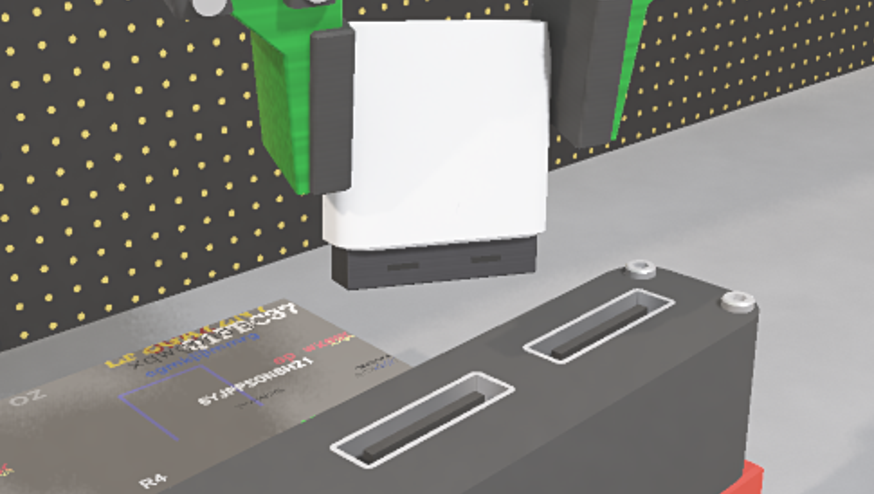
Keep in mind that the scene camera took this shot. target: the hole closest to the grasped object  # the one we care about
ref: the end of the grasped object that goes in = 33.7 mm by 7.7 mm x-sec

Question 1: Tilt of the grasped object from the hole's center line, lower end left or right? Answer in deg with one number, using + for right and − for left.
-2

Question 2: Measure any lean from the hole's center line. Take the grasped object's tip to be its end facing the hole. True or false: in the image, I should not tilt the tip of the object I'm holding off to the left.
True

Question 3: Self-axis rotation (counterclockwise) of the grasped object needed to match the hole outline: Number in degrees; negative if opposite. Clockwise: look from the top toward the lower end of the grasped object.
21

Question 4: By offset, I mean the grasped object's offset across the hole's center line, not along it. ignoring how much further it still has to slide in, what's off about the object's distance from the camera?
it's too far

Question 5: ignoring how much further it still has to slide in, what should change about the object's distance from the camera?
make it closer

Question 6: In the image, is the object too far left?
No

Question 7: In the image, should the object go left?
Yes

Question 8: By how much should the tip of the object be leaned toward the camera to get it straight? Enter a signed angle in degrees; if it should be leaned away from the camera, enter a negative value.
-10°
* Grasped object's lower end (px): (435, 276)
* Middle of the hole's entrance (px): (425, 417)
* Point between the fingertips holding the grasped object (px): (442, 140)
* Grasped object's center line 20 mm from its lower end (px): (437, 155)
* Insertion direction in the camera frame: [0.03, 0.91, 0.42]
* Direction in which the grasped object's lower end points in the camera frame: [-0.01, 0.97, 0.25]
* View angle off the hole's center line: 60°
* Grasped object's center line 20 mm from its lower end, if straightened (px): (433, 161)
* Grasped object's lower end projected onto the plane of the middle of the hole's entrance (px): (437, 403)
